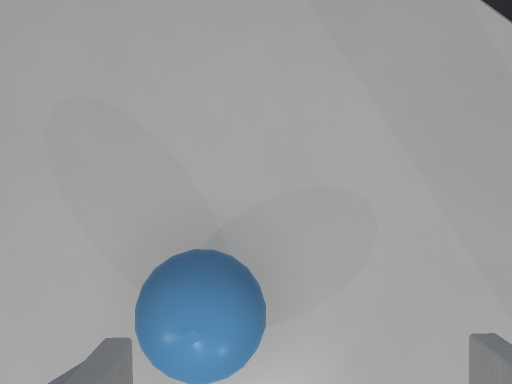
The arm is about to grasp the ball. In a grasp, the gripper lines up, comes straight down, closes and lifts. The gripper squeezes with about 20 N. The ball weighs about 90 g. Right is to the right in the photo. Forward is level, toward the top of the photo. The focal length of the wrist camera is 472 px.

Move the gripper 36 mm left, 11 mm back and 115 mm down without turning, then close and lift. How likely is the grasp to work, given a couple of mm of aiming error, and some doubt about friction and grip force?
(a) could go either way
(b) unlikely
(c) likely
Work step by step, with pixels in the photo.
Open fingertips: (121, 296) and (291, 293)
Their height above the table: 38 mm
Way in: clear.
The fingers overlap it by 28 mm from their tips.
Width at the pads: 63 mm
Once gripped, the pads press on it about 15° from head-on.
Weight: about 90 g
Center of mass: (201, 314), 11 mm horizontally from the middle of where it's gripped
The pads can hold that.
Answer: c
